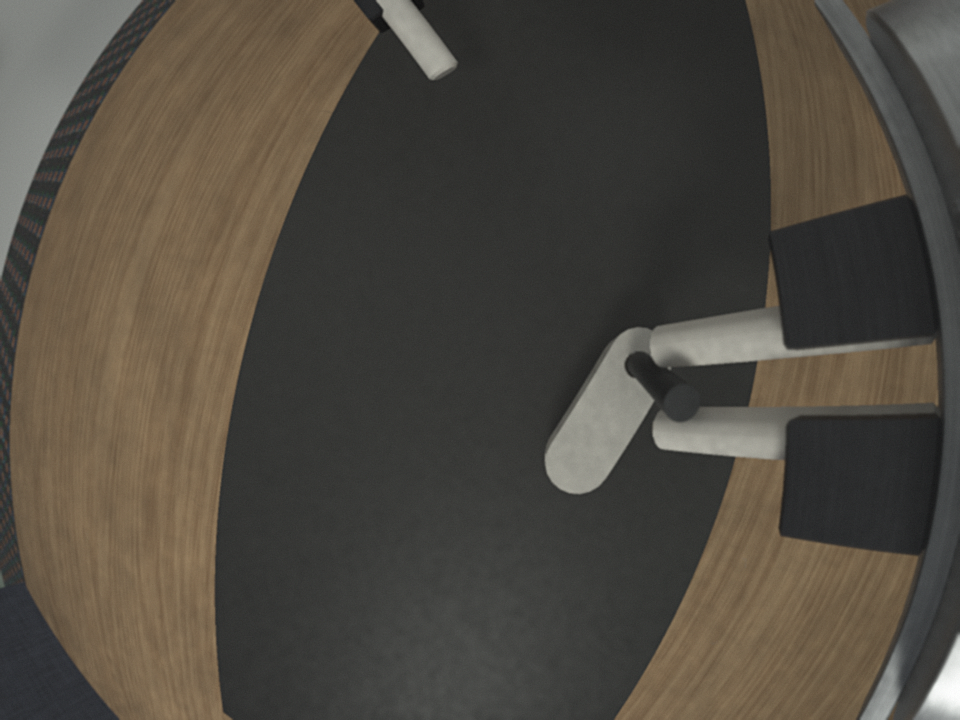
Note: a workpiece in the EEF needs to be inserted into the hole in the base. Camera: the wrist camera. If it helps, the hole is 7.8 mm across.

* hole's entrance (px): (637, 365)
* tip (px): (640, 364)
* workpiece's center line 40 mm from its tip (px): (680, 401)
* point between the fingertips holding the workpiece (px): (663, 387)
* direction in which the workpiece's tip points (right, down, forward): [0.19, -0.17, 0.97]
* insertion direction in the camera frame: [0.16, 0.08, 0.98]

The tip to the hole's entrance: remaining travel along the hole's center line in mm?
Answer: Unclear when looking along the axis: about 0 to 11 mm. A side view would help.
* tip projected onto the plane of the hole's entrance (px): (637, 365)

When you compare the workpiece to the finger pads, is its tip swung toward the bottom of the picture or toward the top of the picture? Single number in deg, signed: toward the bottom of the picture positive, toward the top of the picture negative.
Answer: -12.9

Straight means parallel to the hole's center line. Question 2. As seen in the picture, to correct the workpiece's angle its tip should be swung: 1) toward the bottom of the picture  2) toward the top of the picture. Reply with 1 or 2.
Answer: 1

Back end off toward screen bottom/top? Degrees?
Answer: Toward screen bottom, 14.5°

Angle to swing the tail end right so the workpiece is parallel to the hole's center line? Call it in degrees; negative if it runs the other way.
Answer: 2.2

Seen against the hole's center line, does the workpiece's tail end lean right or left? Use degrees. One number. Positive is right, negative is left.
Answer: -2.2
